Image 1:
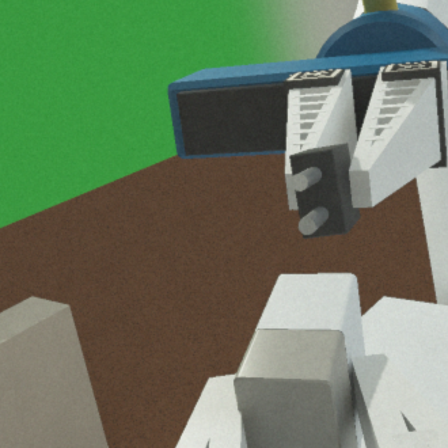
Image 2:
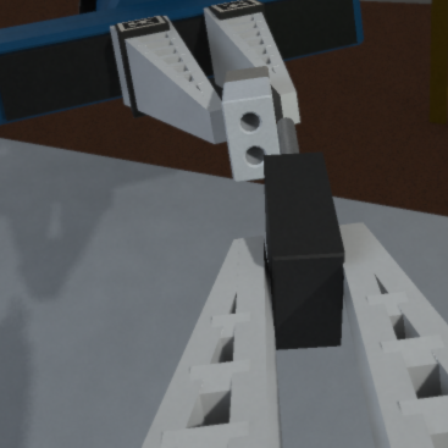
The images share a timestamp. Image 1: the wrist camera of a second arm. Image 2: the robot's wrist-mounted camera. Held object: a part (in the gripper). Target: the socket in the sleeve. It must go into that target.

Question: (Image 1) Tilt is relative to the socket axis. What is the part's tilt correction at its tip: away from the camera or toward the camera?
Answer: The tip needs 13° away from the camera.

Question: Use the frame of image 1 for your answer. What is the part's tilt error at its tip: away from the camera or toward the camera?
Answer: The tip is off by 13° toward the camera.

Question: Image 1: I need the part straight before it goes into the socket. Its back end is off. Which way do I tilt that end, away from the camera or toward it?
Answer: Toward the camera.

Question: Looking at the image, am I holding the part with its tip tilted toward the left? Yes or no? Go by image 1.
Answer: Yes

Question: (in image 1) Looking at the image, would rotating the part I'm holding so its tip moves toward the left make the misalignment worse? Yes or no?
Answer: Yes

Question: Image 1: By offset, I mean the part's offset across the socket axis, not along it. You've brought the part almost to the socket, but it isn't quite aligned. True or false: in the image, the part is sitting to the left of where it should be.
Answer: True

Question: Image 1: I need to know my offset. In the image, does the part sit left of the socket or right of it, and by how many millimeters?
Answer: Left of it, 10.1 mm

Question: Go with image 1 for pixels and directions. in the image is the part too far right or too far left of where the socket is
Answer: too far left

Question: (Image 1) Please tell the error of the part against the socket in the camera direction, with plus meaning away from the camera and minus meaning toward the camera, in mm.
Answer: -5.6 mm

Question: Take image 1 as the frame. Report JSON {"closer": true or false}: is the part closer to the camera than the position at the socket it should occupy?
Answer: {"closer": true}
